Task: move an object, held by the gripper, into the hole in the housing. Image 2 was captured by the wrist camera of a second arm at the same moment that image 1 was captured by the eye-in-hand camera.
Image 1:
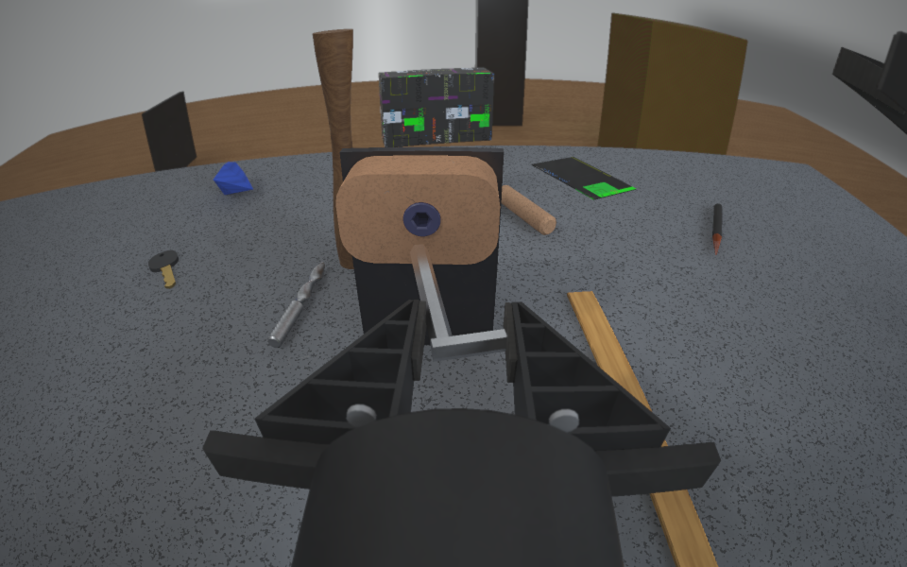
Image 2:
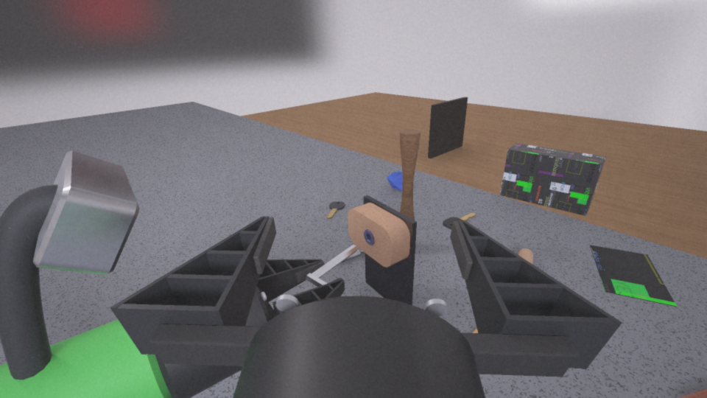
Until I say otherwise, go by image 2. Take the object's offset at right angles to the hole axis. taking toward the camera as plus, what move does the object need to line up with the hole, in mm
+2.5 mm

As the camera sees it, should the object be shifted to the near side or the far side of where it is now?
the near side

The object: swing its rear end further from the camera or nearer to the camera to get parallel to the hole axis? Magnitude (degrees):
further, 9°

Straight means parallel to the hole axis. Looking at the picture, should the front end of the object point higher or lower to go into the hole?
lower

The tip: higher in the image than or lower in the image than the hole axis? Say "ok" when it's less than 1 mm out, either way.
lower

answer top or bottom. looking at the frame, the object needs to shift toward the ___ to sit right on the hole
top
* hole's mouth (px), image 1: (421, 220)
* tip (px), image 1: (418, 250)
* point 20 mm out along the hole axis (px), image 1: (416, 249)
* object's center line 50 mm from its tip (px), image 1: (445, 355)
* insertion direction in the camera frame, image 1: [0.03, -0.58, 0.81]
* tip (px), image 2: (355, 247)
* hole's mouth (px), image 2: (368, 237)
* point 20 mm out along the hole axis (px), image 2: (348, 246)
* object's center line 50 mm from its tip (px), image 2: (309, 280)
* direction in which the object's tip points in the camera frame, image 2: [0.66, -0.39, 0.64]
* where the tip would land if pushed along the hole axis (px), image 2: (368, 241)
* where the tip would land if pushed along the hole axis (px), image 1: (422, 230)
